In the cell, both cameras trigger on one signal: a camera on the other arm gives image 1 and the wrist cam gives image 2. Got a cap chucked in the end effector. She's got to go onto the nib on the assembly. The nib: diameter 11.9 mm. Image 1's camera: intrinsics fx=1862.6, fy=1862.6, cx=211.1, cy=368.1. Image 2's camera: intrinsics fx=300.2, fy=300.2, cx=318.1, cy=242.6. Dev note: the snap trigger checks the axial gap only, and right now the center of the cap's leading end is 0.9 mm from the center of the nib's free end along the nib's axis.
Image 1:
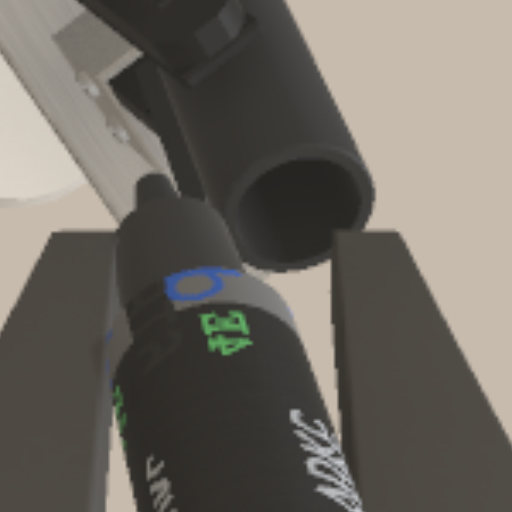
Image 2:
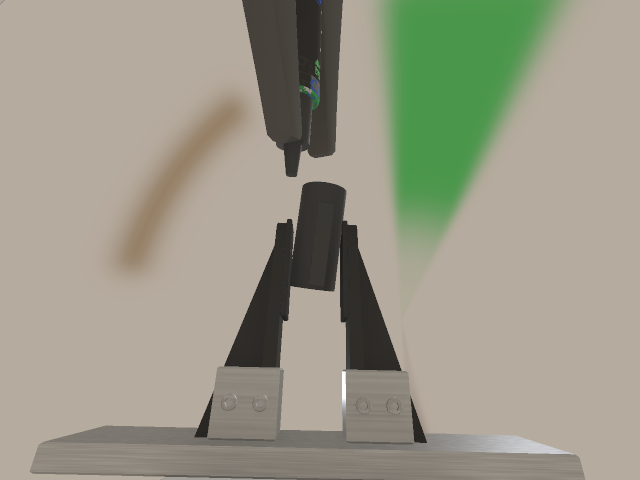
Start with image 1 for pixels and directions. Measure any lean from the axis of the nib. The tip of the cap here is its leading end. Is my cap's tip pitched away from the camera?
Yes.
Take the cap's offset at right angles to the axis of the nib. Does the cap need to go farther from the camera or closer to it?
Closer to the camera, by 9 mm.
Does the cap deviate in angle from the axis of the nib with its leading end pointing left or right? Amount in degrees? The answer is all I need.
right, 1 degree
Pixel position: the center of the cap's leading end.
[298, 211]
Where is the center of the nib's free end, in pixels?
[153, 188]
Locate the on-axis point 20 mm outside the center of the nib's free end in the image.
[122, 86]
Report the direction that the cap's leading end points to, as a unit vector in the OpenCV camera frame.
[0.23, 0.66, -0.71]
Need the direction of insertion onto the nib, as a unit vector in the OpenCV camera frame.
[0.18, 0.60, -0.78]
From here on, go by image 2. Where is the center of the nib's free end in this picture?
[291, 175]
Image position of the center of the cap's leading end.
[324, 189]
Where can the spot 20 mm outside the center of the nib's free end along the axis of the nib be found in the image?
[289, 237]
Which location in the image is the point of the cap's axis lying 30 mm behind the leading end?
[313, 274]
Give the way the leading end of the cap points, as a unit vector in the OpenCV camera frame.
[0.13, -0.98, 0.12]
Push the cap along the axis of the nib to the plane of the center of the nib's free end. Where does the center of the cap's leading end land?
[324, 186]
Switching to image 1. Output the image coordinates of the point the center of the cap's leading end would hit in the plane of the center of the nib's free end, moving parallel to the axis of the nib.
[300, 216]
